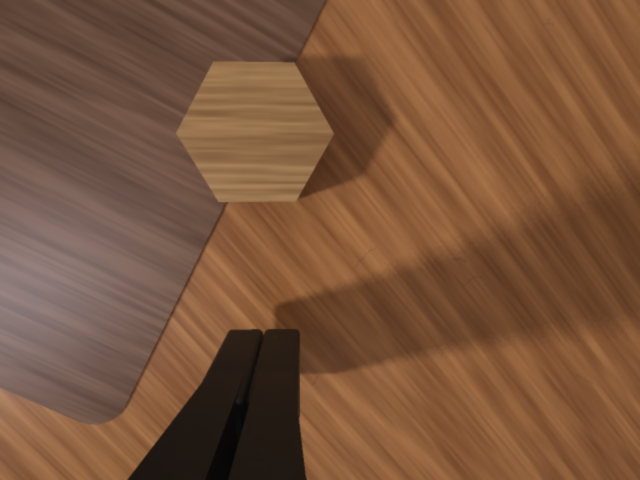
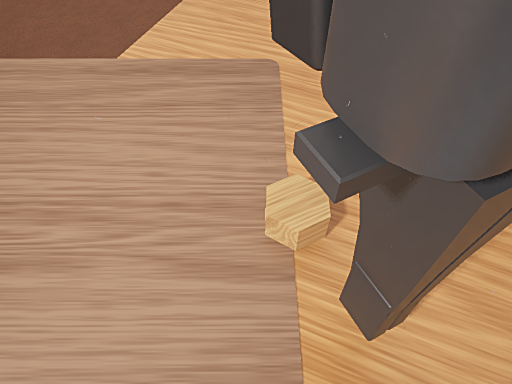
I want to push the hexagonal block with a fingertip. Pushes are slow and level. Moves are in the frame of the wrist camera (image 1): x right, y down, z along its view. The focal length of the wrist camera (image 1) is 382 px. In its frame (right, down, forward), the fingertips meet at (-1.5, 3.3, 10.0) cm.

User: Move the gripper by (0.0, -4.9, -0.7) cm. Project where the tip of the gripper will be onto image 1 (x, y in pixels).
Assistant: (258, 174)

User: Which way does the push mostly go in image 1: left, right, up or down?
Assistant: up

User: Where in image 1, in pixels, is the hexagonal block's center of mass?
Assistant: (260, 138)

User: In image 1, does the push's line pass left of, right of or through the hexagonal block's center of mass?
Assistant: Through it

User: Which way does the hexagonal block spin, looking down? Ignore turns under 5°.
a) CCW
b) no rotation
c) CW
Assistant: b

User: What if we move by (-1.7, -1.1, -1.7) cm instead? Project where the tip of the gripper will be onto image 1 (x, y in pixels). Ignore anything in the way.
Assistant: (174, 341)

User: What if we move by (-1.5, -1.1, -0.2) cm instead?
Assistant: (205, 324)

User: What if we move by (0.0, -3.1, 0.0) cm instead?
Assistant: (264, 247)
